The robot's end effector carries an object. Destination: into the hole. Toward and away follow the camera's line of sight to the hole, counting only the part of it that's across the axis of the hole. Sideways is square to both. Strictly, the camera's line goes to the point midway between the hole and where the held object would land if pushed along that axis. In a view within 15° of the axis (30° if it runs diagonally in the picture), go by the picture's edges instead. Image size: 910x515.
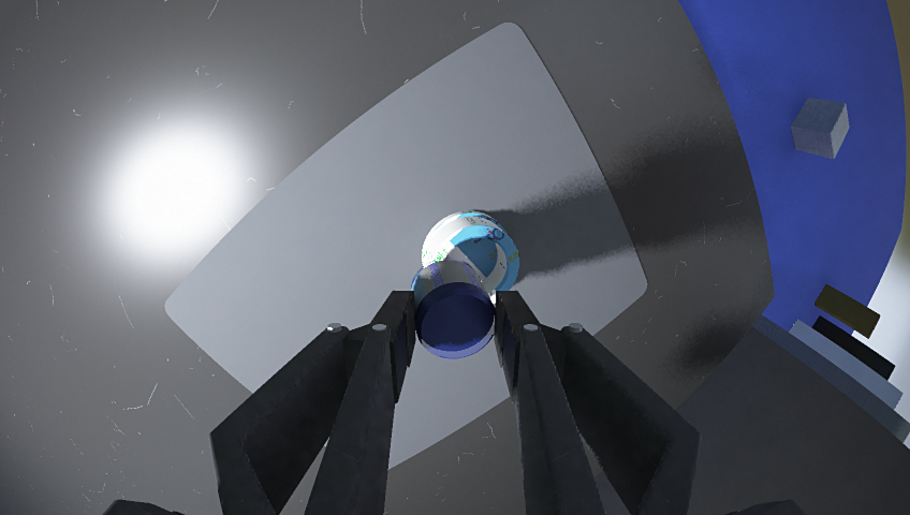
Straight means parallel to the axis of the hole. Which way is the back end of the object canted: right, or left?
It's canted left.
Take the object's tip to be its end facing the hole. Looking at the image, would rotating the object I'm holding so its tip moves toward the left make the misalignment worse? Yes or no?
No
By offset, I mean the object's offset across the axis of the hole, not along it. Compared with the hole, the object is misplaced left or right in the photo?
Left
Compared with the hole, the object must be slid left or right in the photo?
Right
